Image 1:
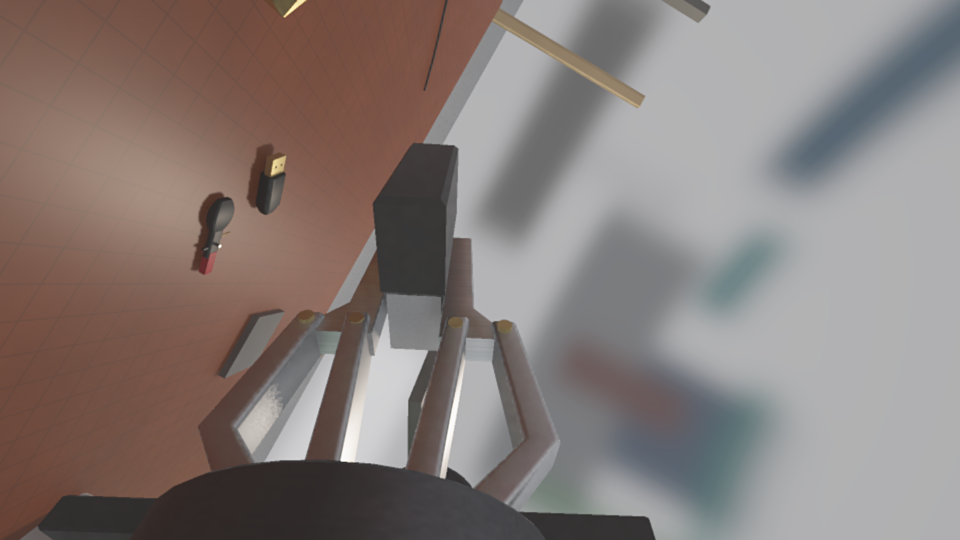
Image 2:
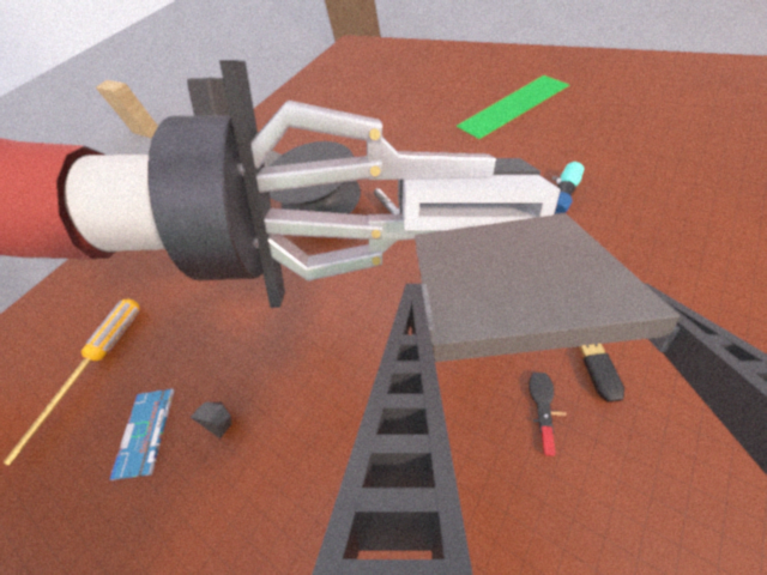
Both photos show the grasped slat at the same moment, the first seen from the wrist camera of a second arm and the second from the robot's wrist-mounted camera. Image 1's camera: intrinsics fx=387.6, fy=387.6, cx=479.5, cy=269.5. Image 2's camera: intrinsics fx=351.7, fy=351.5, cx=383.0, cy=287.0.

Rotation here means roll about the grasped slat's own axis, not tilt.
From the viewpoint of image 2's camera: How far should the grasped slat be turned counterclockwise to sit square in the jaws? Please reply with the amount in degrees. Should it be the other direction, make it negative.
-9.0
